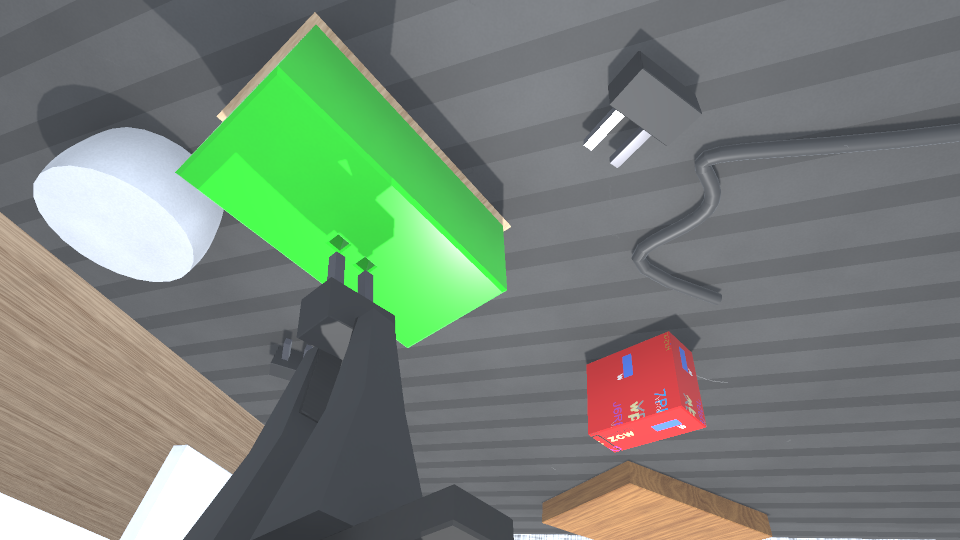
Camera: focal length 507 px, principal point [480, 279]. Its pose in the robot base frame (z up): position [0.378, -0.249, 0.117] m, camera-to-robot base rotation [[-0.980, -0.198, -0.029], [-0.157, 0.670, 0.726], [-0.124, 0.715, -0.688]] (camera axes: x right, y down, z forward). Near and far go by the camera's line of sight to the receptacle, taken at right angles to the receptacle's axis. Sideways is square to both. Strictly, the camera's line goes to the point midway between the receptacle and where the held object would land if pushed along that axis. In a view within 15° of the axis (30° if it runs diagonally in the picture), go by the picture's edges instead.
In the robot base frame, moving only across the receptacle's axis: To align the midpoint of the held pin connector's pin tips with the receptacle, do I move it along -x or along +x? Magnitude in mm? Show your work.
Move right ≈ -1.0 mm, along [-0.97, 0.22, -0.08]
Move to the far side ≈ 2.1 mm, along [0.21, 0.97, 0.14]
x: -1.0 × -0.97 + 2.1 × 0.21 = 1.4 mm
So: +x, 1.4 mm
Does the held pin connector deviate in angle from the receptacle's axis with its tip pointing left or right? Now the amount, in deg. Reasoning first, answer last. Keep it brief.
Tip at [351, 266]
30 mm back along its center line: [348, 339]
If it were straight, that would be at [331, 333]
The difference has a component of 18.4 px right
At about 3.62 px/mm, that's 18.4 / 3.62 = 5.1 mm
Its rear end leans asin(5.1 / 30) = 10° that way, so its tip points left
So: Left, 10 deg
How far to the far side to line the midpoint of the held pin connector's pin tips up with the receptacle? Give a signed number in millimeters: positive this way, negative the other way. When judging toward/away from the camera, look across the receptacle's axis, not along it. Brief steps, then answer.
Tip at [351, 266], receptacle at [352, 255]
Gap along the axis ≈ 8.1 mm
Pushed straight in, it lands at [356, 251]
Its miss has a component of 4.7 px to the near side
Scale that way ≈ 2.27 px/mm
Offset = 4.7 / 2.27 = 2.1 mm
So: 2.1
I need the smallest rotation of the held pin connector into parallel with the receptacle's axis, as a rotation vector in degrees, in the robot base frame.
[4, 9, 2]
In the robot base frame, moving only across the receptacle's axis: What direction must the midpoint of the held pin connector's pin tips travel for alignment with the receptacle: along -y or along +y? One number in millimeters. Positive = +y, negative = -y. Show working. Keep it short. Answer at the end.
Move right ≈ -1.0 mm, along [-0.97, 0.22, -0.08]
Move to the far side ≈ 2.1 mm, along [0.21, 0.97, 0.14]
y: -1.0 × 0.22 + 2.1 × 0.97 = 1.8 mm
So: 1.8
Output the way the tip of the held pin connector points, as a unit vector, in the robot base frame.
[0.26, 0.04, -0.96]
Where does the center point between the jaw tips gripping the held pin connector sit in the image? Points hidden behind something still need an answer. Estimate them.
[349, 335]
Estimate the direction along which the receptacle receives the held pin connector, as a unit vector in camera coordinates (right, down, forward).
[0.00, -0.65, 0.76]
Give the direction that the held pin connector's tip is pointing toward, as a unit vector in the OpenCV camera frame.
[-0.14, -0.71, 0.69]
